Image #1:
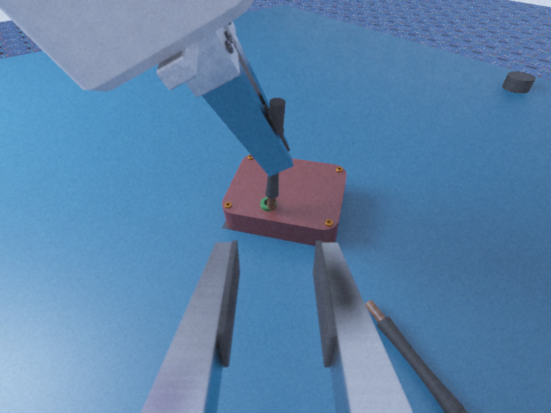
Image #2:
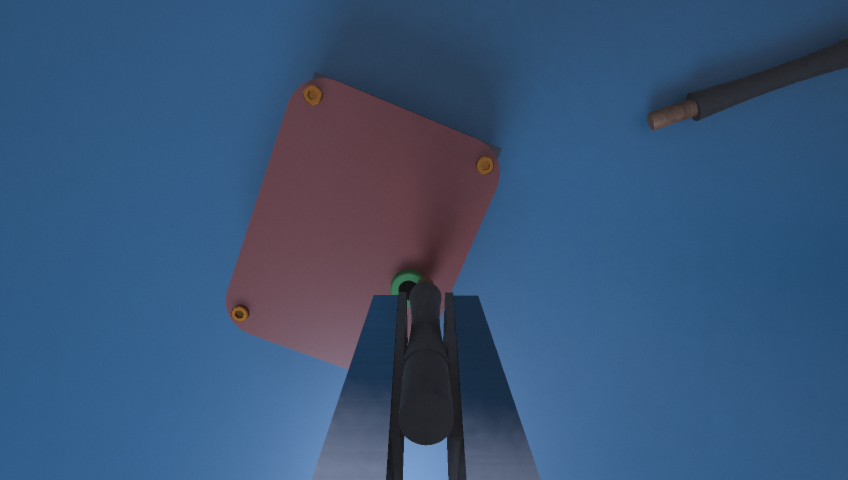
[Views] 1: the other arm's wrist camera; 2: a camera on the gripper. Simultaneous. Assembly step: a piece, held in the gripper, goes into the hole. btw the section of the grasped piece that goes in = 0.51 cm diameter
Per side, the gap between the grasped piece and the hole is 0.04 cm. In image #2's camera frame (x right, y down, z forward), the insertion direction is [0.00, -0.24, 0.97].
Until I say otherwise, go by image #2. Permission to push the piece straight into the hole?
Not yet. Tilt the piece's rear end 5° to the far side, pivoting on its tip. Shift the piece 4.5 mm left and 1.5 mm to the far side. Then push it straight in.
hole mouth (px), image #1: x=268, y=202
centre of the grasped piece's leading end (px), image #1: x=271, y=207
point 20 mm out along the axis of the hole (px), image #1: x=266, y=179
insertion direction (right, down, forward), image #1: [0.04, 0.65, 0.75]
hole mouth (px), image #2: x=408, y=290
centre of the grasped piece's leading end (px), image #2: x=425, y=286
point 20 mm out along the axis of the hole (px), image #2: x=406, y=319
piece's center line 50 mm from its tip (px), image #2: x=425, y=356
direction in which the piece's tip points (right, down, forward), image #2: [0.00, -0.15, 0.99]
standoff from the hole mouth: 0.4 mm
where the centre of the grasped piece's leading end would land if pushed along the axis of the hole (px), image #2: x=425, y=285
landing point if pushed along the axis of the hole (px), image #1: x=271, y=207
